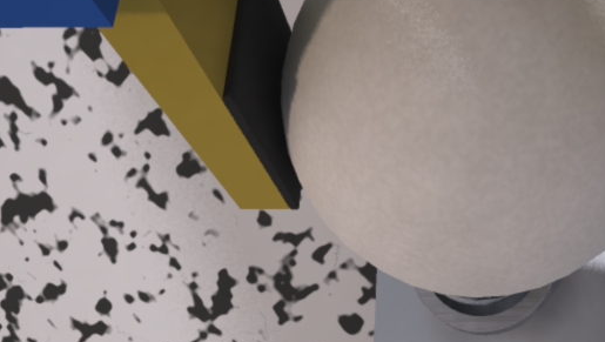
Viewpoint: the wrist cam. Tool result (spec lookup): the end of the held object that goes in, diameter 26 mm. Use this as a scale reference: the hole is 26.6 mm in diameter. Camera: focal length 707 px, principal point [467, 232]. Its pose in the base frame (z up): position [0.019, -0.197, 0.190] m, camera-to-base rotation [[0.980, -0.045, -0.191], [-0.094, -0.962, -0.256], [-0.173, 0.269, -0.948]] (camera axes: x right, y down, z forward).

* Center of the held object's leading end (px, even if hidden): [478, 249]
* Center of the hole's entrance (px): [481, 256]
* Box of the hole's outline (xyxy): [423, 199, 541, 315]
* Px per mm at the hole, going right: 4.5
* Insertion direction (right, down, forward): [0.20, 0.27, 0.94]
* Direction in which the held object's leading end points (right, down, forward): [0.01, 0.37, 0.93]
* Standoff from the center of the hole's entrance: 6.0 mm
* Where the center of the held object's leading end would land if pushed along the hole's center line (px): [483, 255]
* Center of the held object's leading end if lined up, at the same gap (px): [476, 249]
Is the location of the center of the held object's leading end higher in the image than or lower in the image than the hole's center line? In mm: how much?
Higher, 0.1 mm
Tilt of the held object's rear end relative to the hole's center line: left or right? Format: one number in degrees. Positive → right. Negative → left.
10
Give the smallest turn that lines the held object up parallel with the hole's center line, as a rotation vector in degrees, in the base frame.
[5, -9, 5]
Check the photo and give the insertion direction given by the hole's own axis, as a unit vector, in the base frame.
[0.00, -0.52, -0.85]
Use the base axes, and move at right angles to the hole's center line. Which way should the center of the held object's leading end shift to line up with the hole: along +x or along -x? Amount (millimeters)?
-x, 0.3 mm
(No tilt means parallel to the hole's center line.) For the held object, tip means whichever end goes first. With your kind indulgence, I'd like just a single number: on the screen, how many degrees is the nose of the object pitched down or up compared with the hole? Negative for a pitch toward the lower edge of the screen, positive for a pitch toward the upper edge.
-5°
